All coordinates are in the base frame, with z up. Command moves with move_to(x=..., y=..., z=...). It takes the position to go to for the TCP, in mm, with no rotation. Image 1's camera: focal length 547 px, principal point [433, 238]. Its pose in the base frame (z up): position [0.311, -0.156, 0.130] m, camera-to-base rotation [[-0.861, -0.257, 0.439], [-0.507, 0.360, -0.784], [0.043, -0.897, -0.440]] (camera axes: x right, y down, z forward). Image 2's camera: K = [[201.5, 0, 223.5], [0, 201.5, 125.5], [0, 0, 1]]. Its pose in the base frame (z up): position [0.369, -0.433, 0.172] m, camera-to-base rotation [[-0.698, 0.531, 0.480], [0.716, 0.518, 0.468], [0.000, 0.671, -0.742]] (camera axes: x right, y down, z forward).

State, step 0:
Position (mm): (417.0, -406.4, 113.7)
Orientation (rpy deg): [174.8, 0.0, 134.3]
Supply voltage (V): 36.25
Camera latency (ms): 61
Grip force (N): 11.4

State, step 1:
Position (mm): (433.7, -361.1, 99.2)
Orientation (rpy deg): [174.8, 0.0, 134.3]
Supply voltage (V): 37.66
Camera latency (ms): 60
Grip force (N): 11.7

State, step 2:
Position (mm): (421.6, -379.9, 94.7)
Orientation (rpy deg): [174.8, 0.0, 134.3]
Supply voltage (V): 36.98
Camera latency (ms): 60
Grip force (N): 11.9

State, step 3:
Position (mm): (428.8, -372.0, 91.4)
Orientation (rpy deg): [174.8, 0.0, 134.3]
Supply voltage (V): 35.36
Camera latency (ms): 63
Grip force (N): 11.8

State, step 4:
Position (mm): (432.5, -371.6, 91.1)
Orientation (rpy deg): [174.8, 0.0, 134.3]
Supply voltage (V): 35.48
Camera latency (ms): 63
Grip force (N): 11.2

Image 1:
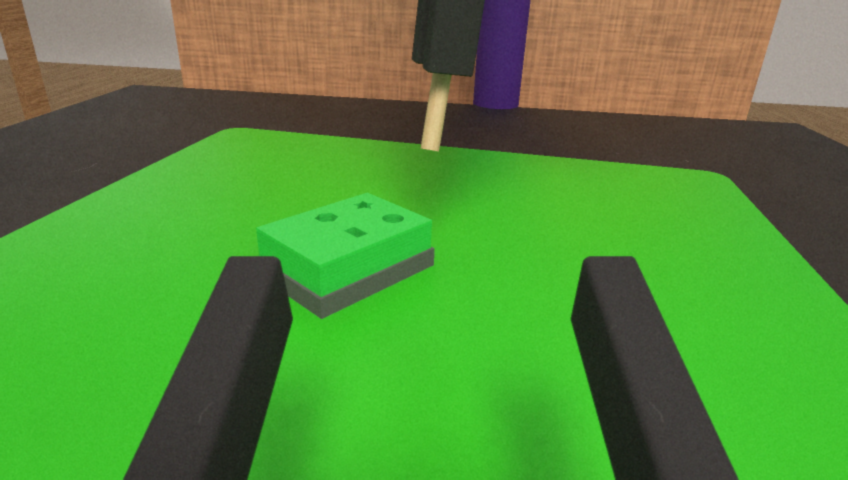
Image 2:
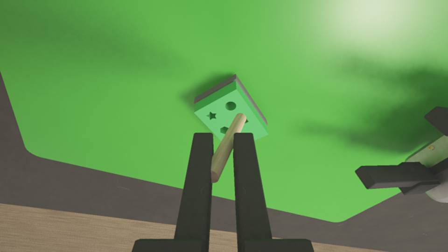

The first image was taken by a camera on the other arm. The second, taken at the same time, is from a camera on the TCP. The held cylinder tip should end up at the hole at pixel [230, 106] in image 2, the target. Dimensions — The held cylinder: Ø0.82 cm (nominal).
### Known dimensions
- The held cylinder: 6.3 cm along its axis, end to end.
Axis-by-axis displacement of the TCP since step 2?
(10.9, 8.3, -3.6)
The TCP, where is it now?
(432.5, -371.6, 91.1)
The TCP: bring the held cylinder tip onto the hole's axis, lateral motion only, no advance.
move_to(x=447.5, y=-365.7, z=91.1)
